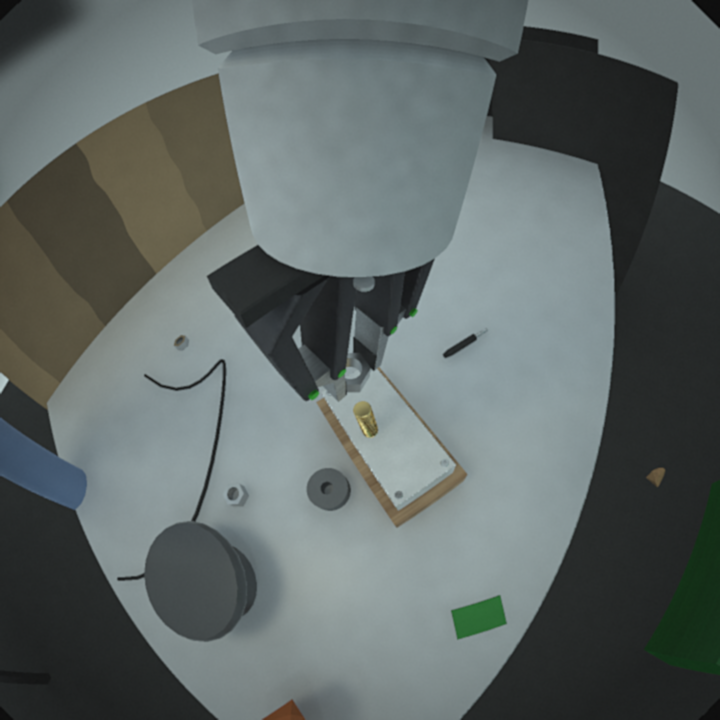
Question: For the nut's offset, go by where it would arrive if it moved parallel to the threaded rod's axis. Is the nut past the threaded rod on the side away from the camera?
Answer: Yes
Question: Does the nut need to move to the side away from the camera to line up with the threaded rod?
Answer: No
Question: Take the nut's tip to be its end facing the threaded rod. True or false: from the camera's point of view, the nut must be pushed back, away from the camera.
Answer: False
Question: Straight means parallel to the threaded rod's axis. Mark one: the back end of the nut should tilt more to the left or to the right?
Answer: left
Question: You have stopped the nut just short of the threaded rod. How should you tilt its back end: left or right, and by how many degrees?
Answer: Left, 10°
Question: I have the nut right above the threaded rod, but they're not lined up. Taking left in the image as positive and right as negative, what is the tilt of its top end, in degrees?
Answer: -10°
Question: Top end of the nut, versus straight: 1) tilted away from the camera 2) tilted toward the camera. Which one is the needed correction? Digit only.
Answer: 1
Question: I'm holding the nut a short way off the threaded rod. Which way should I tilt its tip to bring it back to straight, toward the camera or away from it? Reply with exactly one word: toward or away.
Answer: toward
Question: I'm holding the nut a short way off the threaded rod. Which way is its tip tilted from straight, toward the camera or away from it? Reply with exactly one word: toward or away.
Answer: away
